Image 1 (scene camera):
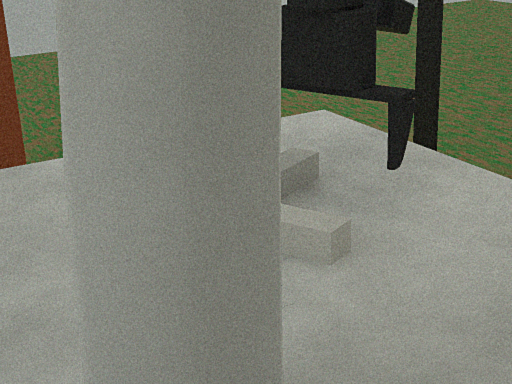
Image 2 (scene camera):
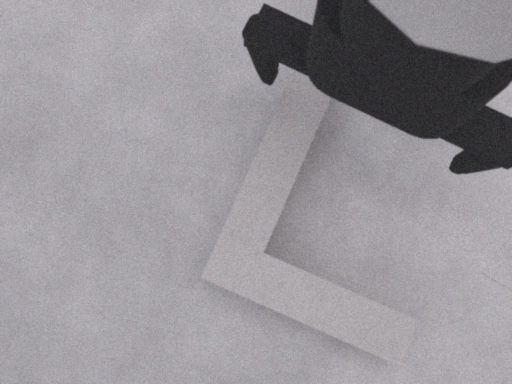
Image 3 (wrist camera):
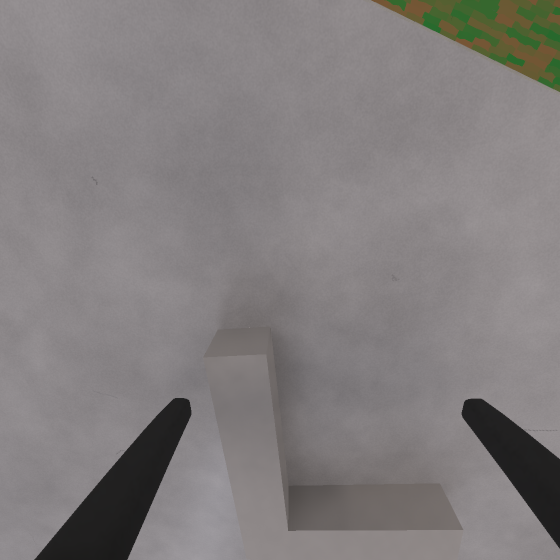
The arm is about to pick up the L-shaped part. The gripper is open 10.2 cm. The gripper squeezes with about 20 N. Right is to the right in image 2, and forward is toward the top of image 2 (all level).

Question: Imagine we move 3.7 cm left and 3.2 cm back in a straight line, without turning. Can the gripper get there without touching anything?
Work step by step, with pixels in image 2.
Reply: Path of the gripper's tip: (362, 120) to (291, 179)
Height above the table: 2.7 cm to 2.7 cm
Nothing is in the way.
Answer: Yes
